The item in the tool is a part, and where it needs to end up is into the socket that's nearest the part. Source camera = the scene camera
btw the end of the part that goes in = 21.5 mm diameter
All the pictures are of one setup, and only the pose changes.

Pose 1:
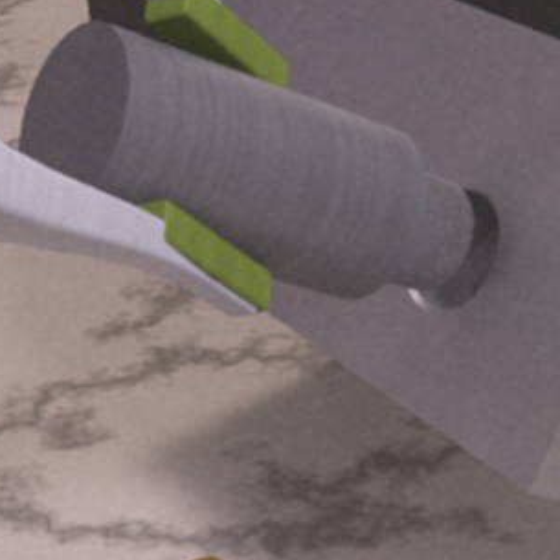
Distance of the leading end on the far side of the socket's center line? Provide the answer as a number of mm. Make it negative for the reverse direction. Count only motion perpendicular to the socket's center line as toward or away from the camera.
-1.8

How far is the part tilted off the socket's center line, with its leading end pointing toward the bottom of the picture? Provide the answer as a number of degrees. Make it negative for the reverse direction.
0

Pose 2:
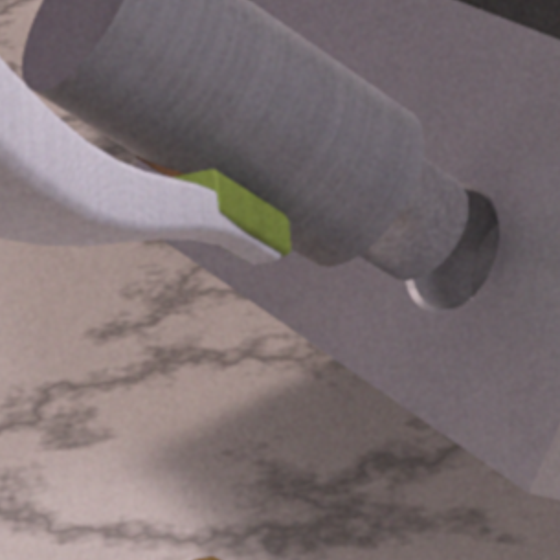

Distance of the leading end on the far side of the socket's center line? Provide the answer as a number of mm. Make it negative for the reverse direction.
-2.4

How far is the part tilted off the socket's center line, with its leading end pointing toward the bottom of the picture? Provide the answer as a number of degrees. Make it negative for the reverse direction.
12

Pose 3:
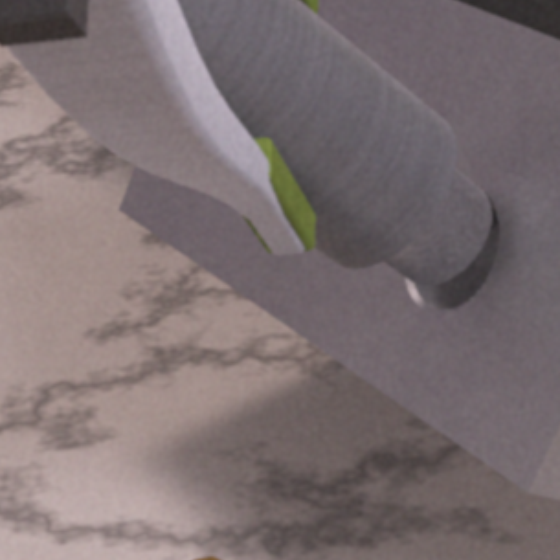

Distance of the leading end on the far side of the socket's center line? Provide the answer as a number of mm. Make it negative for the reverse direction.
-3.6

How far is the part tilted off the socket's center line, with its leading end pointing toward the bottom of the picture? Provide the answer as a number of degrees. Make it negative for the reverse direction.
15

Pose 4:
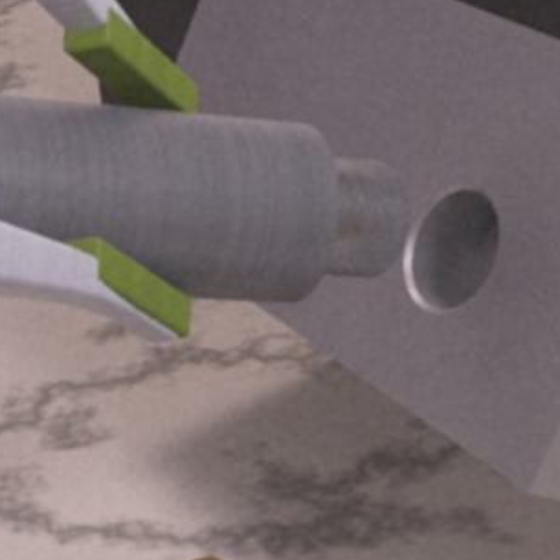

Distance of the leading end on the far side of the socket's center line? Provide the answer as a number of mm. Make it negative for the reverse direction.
0.0

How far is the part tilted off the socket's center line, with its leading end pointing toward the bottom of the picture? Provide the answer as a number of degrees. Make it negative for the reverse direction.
-12

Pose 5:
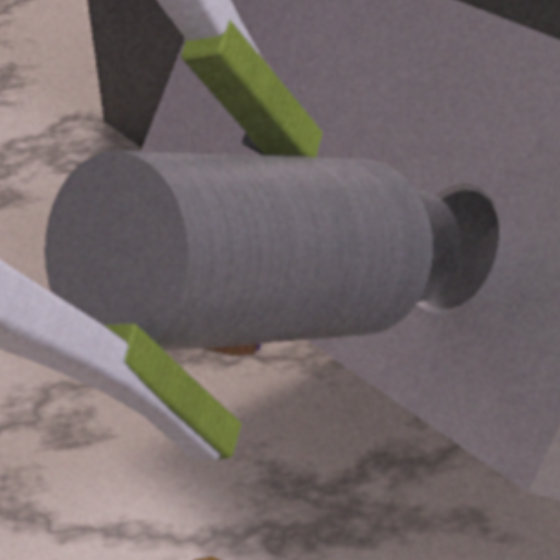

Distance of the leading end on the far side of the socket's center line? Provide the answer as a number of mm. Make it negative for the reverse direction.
3.5

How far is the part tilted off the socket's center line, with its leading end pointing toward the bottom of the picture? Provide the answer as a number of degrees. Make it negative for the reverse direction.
-11

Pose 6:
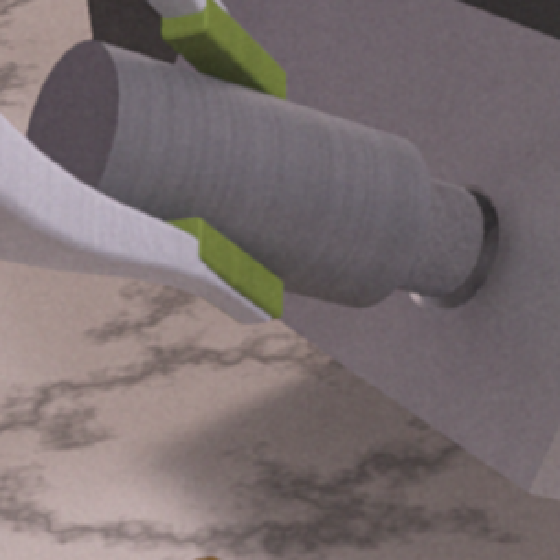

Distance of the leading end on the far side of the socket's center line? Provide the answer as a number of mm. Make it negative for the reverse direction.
-3.3

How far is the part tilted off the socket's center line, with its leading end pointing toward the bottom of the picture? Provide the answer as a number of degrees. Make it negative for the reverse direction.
-2

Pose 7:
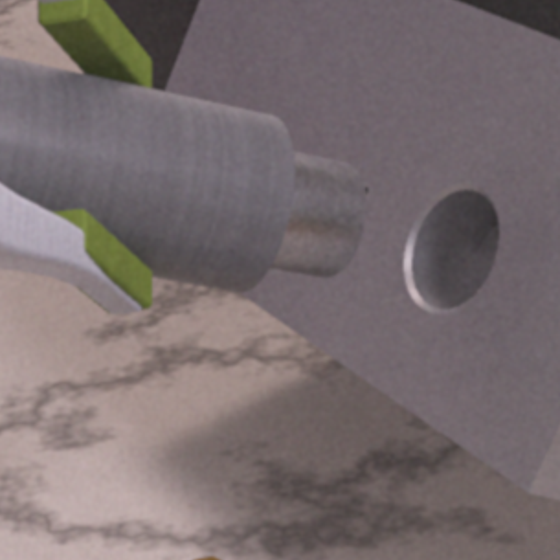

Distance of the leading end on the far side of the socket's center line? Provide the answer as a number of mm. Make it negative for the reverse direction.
2.4

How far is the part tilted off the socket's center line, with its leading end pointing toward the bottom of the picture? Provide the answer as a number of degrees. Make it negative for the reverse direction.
-6

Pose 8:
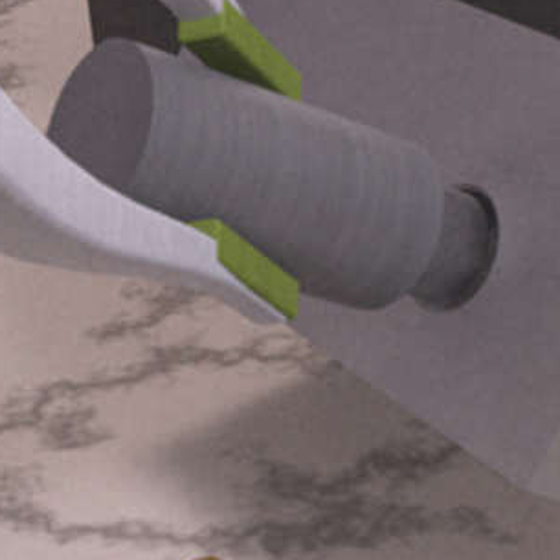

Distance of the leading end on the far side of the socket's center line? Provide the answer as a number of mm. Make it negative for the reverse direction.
0.0

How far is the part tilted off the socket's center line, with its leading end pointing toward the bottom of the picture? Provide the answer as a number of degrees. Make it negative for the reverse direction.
0
